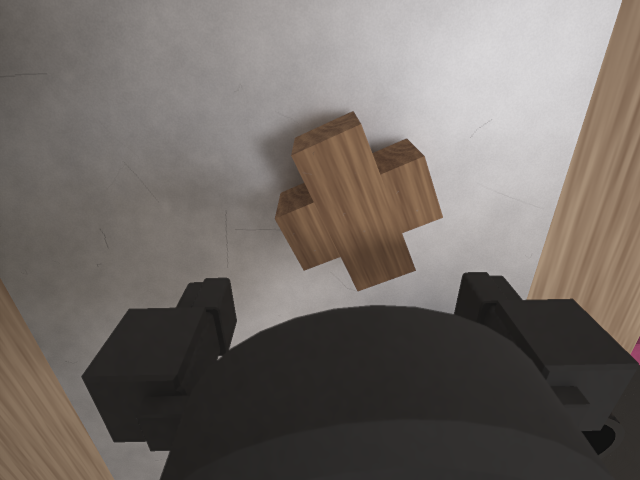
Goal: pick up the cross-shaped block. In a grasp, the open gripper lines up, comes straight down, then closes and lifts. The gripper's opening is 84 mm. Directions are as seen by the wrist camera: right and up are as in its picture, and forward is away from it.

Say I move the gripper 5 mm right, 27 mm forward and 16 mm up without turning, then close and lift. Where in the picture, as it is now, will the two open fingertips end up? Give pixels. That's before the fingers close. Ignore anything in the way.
(258, 254) and (444, 250)

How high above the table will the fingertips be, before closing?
33 mm

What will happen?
The fingers miss it, and close on air.

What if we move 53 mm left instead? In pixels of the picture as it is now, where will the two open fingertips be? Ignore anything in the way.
(92, 300) and (316, 295)

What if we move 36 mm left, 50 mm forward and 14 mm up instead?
(188, 256) and (350, 253)
